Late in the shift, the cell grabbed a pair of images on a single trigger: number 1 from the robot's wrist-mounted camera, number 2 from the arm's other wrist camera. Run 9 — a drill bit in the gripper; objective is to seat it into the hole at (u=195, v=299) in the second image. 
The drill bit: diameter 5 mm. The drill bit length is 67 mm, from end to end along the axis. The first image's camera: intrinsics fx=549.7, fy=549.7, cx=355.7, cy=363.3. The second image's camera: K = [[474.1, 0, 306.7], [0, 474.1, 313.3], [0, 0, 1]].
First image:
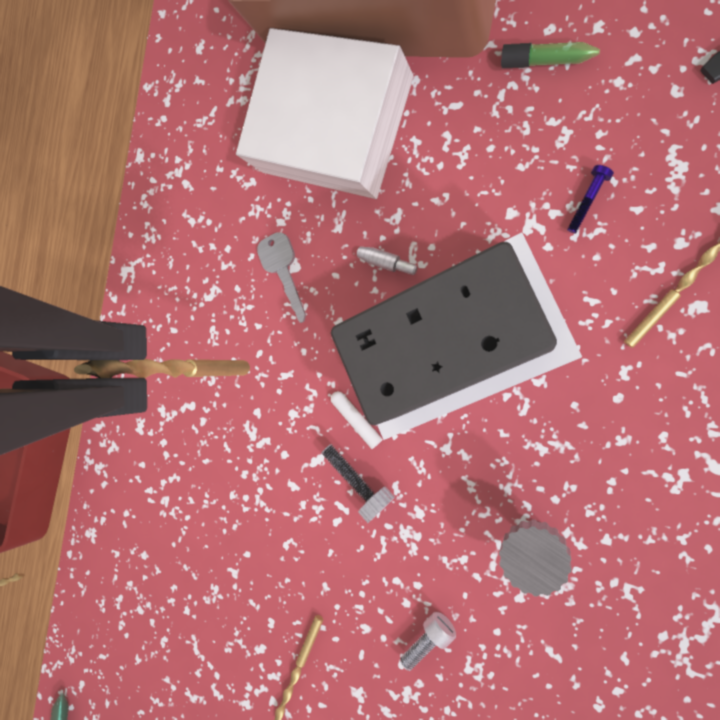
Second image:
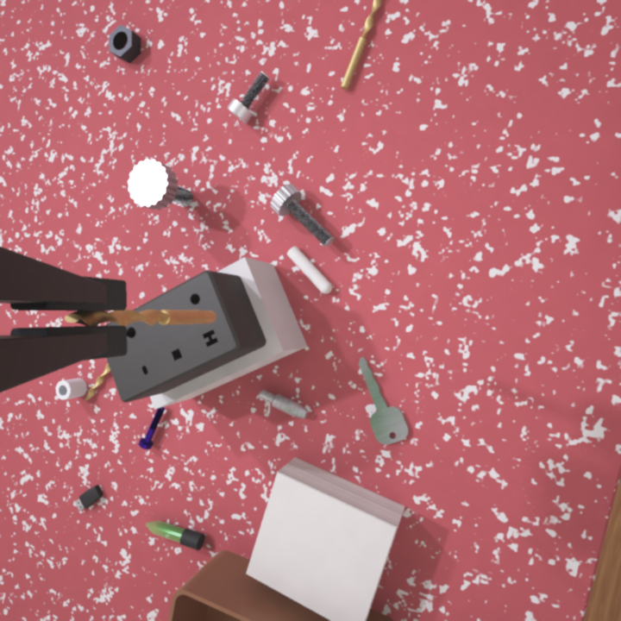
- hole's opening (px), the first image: [387, 389]
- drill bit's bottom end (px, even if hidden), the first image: [244, 367]
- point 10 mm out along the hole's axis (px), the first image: [379, 390]
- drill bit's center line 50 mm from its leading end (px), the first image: [138, 368]
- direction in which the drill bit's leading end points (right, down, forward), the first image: [0.33, 0.00, 0.95]
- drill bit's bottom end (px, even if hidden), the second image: [211, 316]
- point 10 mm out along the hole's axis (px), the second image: [183, 298]
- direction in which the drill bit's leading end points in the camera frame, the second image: [0.33, 0.00, 0.95]
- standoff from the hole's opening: 45.9 mm
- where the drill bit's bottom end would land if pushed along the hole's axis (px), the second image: [261, 316]
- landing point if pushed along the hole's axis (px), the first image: [302, 367]
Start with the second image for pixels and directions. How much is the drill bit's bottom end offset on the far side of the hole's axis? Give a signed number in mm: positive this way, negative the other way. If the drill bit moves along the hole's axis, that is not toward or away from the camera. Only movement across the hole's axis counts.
-36.4
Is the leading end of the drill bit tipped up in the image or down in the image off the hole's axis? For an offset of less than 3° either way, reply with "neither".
neither
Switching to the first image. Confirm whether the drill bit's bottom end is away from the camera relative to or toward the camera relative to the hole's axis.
away
